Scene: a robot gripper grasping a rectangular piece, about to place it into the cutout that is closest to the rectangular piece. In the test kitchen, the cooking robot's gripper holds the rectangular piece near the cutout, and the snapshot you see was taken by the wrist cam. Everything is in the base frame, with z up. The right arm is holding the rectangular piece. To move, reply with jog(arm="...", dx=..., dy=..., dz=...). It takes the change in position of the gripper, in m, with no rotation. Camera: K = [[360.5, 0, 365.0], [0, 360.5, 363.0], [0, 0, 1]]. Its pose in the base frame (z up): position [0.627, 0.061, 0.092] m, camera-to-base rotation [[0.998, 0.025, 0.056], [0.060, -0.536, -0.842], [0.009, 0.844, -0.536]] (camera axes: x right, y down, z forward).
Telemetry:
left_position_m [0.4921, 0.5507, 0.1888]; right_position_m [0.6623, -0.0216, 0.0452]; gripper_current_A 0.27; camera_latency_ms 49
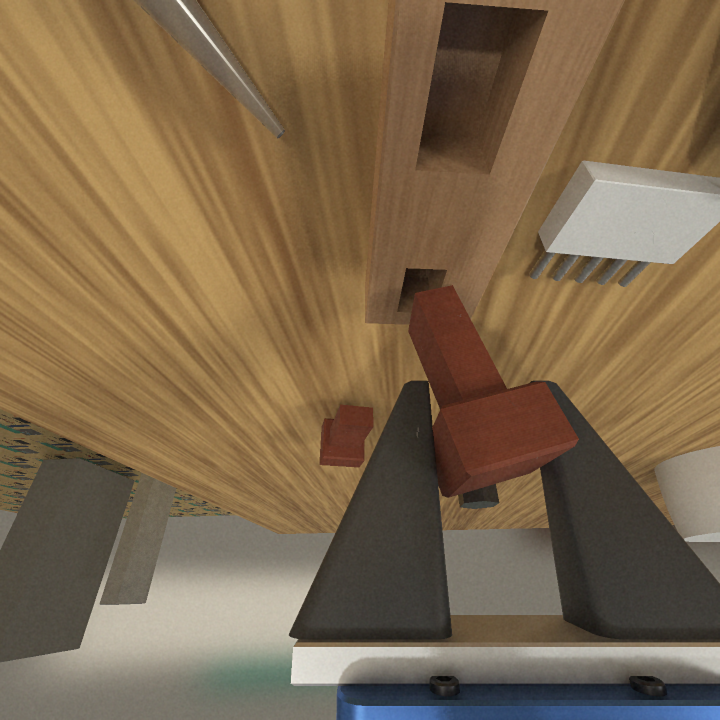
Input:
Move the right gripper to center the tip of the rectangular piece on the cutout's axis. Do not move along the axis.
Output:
jog(arm="right", dx=-0.0029, dy=0.0035, dz=0.0000)
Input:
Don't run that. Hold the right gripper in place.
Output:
jog(arm="right", dx=0.0000, dy=0.0000, dz=0.0000)
